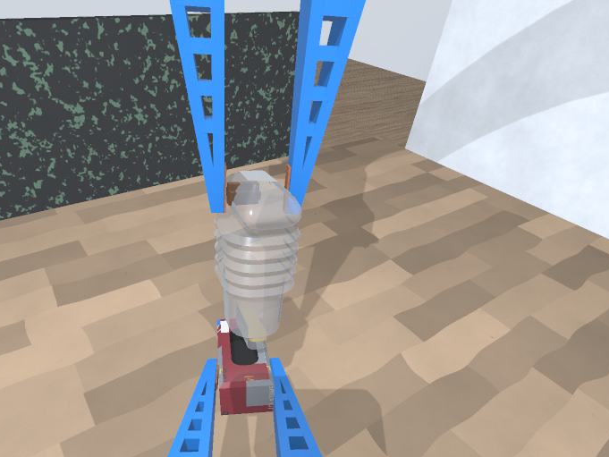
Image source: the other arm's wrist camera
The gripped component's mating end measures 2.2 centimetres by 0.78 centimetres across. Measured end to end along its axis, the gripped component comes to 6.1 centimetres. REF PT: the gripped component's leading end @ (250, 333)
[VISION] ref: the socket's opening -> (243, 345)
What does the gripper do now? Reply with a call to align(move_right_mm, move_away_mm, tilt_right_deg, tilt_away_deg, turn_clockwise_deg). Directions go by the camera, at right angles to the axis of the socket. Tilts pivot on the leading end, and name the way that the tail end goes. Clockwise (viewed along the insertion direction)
align(-3.1, 0.4, -2, 1, 12)

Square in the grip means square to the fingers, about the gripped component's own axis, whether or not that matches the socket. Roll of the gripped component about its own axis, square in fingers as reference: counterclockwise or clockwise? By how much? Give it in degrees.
12° counterclockwise

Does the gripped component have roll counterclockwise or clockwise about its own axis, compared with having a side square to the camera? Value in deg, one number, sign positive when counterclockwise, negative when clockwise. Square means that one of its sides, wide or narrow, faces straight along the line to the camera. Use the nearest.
19
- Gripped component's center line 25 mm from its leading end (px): (253, 279)
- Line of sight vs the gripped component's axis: 53°
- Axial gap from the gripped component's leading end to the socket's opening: 6.5 mm
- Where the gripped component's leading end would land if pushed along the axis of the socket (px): (250, 345)
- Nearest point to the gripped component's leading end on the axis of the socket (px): (243, 332)
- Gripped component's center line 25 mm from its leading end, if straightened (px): (250, 278)
